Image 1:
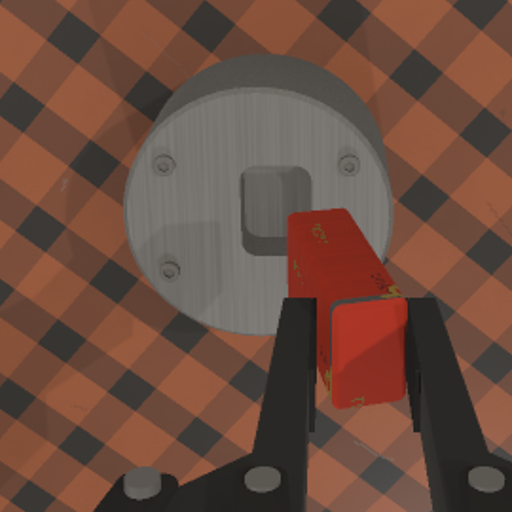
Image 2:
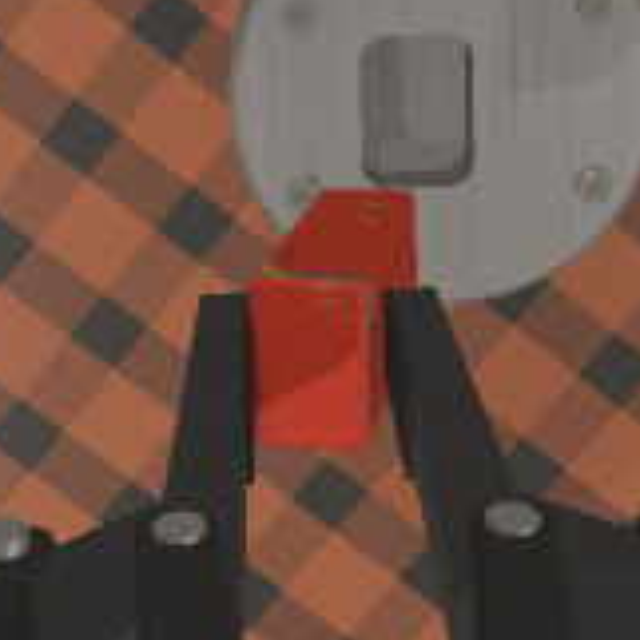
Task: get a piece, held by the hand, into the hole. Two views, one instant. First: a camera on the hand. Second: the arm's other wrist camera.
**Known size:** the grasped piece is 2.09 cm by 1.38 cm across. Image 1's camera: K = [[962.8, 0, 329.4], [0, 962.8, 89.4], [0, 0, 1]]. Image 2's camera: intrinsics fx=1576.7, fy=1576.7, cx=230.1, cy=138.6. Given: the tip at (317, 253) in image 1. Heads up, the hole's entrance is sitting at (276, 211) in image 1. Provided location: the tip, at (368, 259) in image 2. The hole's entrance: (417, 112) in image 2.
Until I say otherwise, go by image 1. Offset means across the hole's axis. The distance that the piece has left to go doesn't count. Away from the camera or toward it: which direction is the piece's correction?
Away from the camera.

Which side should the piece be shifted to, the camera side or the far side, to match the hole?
The far side, 12.3 mm.

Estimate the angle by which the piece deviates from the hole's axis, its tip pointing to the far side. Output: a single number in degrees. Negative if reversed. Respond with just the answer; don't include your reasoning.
2

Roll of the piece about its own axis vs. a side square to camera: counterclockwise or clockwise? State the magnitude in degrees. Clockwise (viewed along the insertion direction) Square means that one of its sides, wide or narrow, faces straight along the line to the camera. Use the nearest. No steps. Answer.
24 deg clockwise

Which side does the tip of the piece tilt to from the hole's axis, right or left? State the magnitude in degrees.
13 deg left

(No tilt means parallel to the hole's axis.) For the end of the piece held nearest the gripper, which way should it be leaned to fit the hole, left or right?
left

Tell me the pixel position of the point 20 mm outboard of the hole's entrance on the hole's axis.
(271, 244)

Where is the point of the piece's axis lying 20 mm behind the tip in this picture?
(340, 296)

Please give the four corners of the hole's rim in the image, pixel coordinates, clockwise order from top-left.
(239, 165), (311, 165), (311, 255), (241, 255)

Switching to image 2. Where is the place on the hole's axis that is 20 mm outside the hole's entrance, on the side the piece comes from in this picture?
(430, 137)

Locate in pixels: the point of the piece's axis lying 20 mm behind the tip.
(342, 304)

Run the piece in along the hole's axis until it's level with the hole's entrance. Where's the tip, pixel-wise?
(348, 179)

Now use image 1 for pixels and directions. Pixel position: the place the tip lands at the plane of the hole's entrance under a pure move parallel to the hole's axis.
(319, 172)

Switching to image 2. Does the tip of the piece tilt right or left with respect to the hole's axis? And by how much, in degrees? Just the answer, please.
14 deg right

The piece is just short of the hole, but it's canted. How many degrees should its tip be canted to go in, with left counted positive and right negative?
+14°

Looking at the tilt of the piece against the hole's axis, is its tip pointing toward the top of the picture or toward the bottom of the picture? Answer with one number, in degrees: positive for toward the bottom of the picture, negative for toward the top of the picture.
-1

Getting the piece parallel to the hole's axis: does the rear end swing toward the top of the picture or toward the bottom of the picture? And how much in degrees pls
1 deg up
